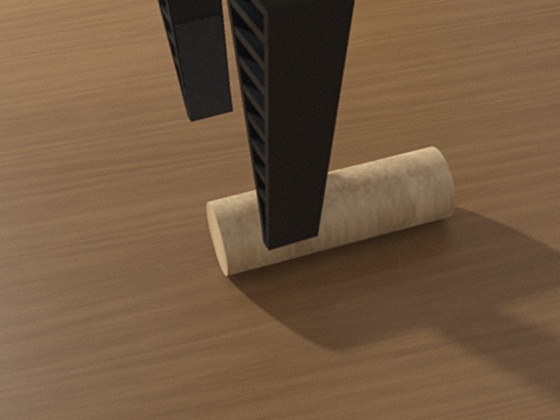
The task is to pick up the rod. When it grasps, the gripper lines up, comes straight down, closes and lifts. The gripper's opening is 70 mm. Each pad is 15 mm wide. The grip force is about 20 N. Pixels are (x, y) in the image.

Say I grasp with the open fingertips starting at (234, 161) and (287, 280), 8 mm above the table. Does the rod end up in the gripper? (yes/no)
yes
